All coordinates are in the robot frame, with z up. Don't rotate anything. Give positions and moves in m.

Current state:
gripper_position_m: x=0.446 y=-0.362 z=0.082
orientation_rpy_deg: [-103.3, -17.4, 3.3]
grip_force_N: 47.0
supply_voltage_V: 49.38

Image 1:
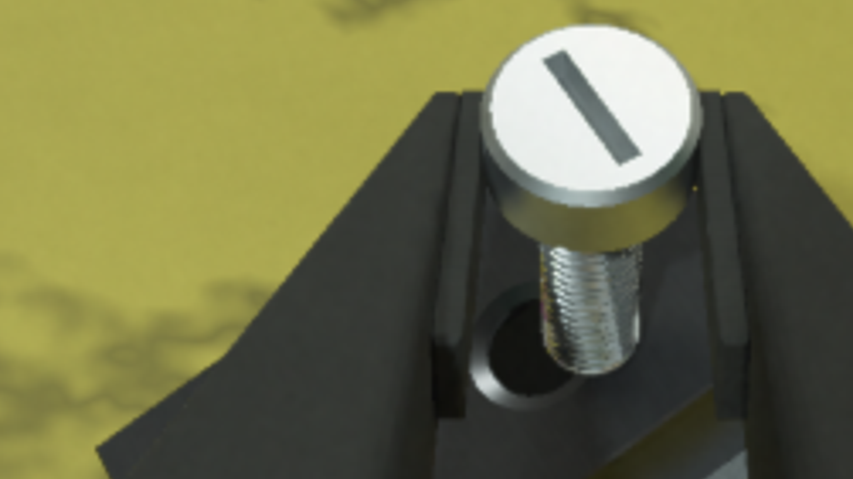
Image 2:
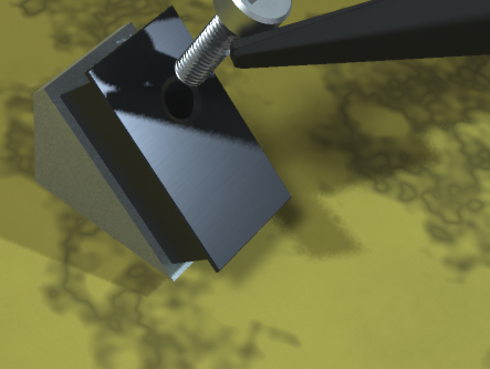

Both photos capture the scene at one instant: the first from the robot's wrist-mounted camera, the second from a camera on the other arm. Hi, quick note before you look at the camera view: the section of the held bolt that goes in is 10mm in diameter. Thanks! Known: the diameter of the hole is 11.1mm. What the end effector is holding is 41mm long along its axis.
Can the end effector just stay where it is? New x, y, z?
x=0.446 y=-0.362 z=0.082
